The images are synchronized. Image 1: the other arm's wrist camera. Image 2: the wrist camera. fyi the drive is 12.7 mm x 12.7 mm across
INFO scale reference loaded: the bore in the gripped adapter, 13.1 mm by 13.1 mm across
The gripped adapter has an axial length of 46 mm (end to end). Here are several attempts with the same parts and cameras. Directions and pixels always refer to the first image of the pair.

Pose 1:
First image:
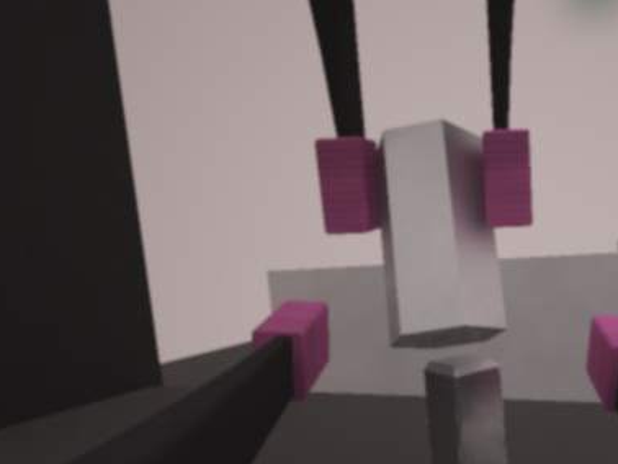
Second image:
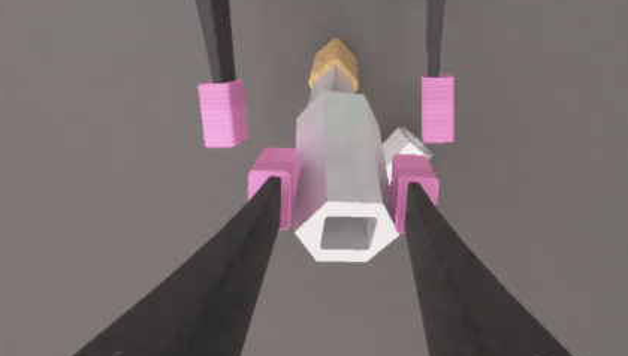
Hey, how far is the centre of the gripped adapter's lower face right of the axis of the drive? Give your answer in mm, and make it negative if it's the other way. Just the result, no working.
-2.5
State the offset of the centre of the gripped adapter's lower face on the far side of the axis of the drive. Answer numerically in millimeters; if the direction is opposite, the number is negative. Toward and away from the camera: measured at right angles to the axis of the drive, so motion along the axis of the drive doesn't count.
-1.2
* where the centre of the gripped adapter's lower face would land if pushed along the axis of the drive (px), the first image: (449, 361)

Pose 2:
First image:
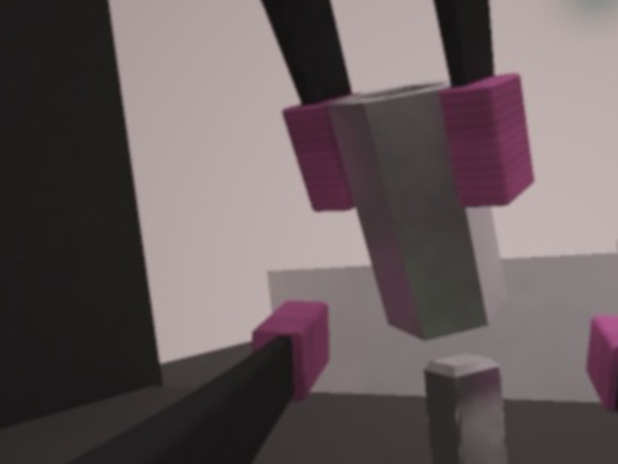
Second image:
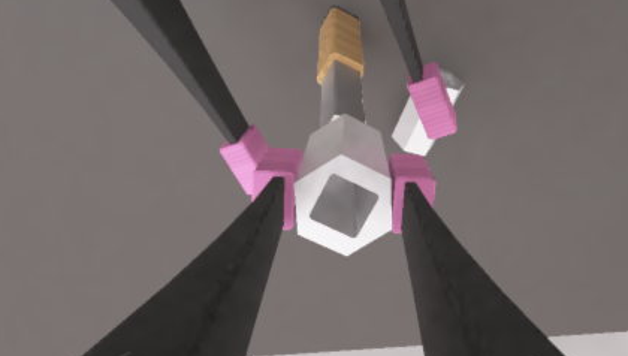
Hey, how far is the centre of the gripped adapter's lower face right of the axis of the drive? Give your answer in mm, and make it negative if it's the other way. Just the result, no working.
-1.8
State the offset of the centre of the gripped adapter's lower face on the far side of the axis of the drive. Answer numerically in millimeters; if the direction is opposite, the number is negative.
-1.2
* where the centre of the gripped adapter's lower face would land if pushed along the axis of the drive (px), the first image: (452, 361)

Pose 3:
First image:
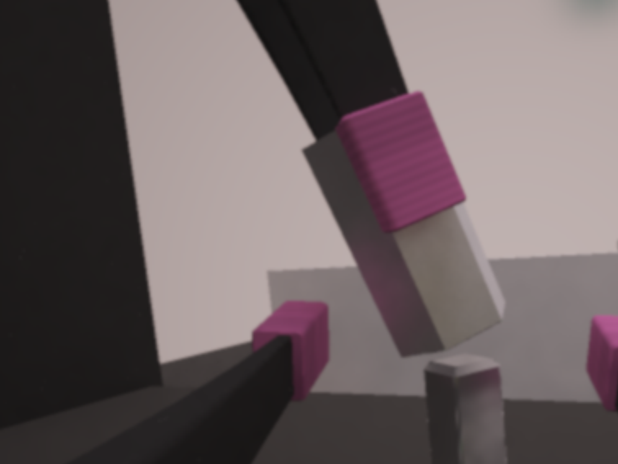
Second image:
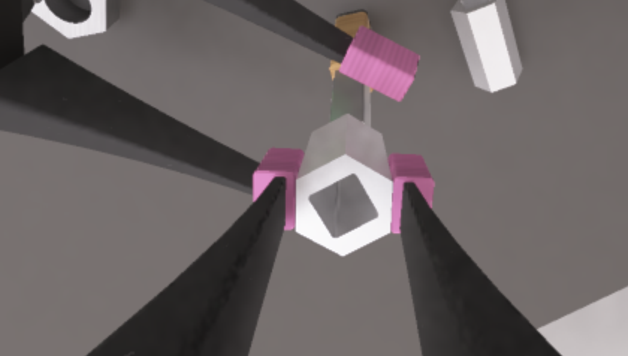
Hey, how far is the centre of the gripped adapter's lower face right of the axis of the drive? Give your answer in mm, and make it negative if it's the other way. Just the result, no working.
-0.7
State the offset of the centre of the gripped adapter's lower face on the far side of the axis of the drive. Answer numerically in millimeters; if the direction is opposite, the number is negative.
-1.4
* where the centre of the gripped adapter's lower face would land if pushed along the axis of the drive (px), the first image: (458, 361)

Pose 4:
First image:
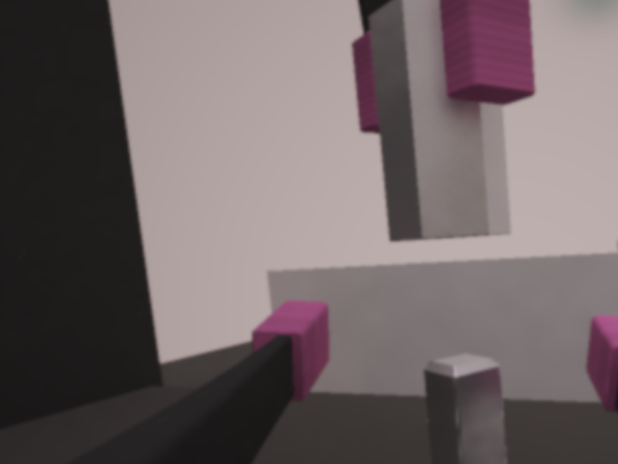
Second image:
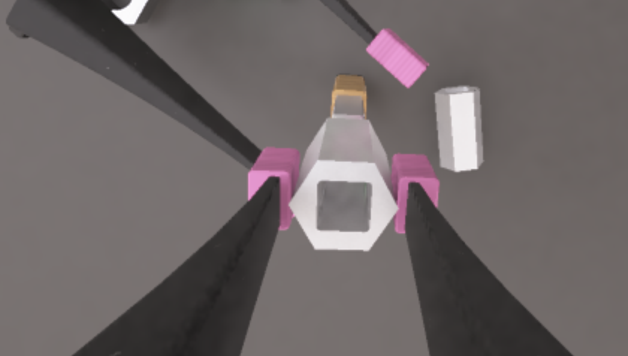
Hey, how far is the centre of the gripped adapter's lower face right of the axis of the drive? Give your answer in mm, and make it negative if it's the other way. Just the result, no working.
0.0
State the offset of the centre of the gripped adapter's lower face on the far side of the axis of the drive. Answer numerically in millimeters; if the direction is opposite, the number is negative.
0.0
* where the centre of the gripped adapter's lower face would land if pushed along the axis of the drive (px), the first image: (460, 359)

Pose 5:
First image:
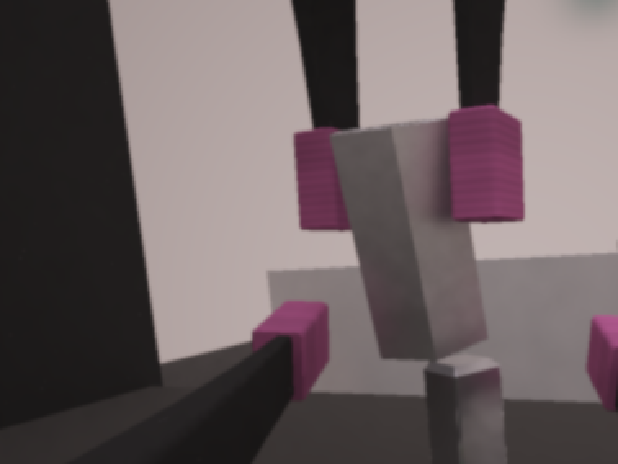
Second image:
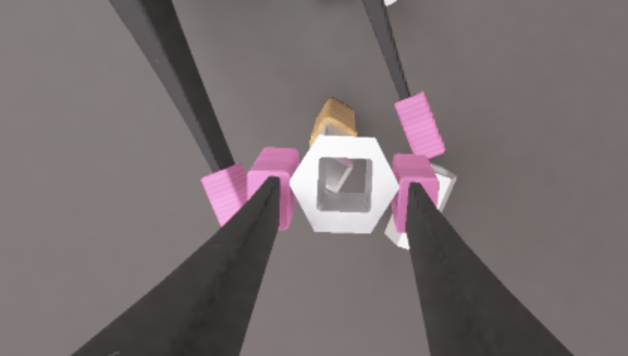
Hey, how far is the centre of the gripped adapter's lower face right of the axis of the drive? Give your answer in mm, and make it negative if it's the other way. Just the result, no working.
-5.6
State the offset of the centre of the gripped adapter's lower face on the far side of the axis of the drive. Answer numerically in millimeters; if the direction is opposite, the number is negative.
1.5
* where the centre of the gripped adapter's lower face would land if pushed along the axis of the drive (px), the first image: (435, 360)

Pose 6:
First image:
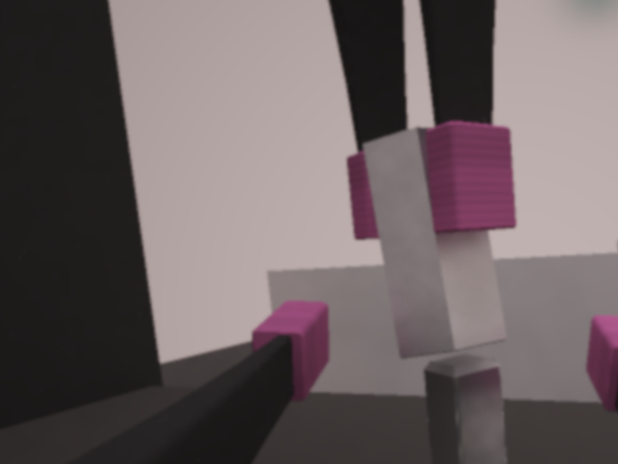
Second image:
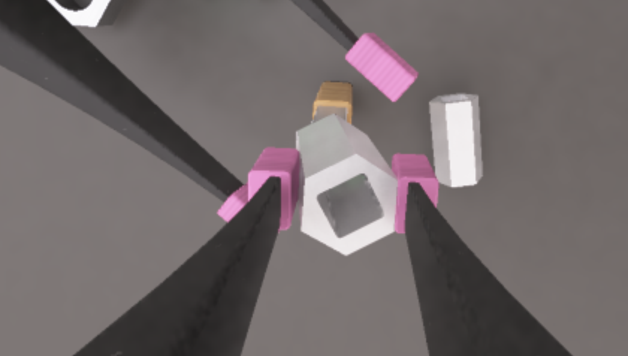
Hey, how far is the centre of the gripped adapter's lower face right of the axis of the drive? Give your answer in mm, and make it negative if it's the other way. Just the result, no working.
-1.4
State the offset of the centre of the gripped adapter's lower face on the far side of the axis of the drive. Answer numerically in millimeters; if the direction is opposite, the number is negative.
1.1
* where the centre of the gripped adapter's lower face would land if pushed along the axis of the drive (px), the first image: (454, 359)
